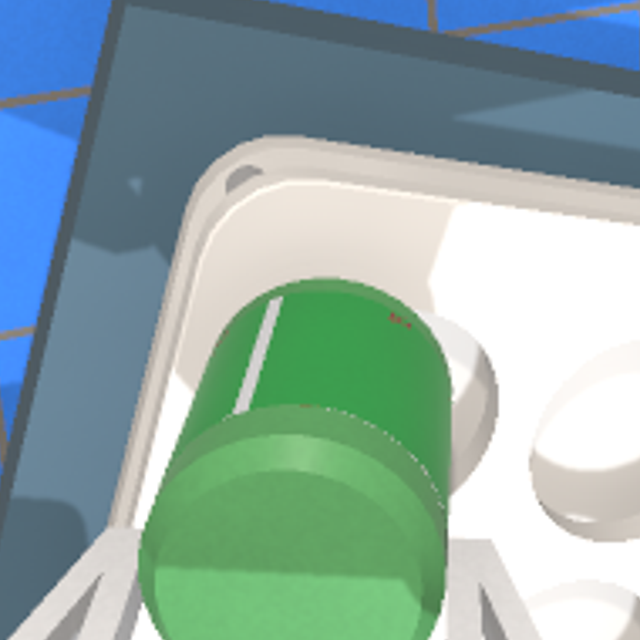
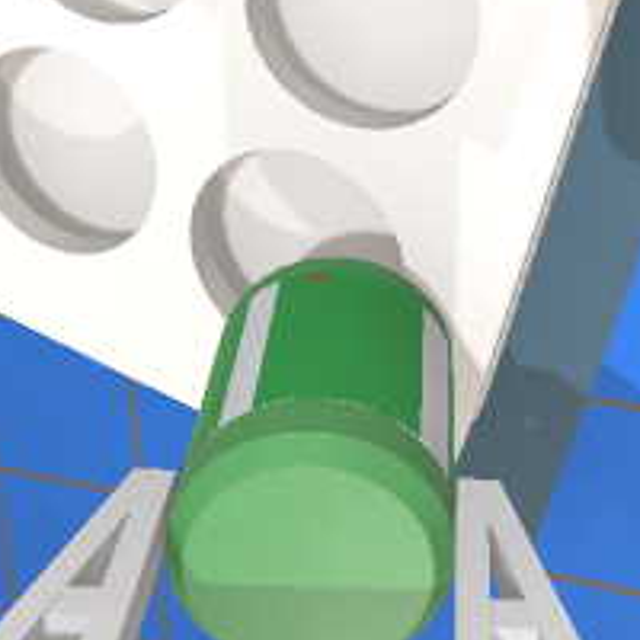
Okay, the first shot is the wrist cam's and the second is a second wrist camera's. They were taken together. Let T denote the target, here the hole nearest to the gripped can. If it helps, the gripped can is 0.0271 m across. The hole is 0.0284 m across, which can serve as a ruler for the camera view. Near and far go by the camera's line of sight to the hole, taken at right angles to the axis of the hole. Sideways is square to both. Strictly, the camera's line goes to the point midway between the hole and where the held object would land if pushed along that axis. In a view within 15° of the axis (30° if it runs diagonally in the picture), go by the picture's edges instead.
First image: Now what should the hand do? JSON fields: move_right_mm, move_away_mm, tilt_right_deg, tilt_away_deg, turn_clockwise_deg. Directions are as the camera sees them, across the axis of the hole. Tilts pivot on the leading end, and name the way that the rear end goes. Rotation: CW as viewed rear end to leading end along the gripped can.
{"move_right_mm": 3.8, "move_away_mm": 10.4, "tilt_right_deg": 17, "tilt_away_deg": 7, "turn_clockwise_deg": 0}
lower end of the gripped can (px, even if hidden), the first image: (330, 382)
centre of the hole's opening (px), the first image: (384, 421)
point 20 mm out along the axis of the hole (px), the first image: (433, 531)
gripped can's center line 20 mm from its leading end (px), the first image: (307, 496)
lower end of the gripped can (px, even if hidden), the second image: (337, 349)
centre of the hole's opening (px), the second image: (294, 258)
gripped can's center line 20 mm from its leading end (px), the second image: (321, 471)
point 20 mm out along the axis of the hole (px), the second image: (212, 354)
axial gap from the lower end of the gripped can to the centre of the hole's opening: 4 mm
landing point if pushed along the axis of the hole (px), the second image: (350, 331)
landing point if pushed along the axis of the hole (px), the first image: (323, 364)
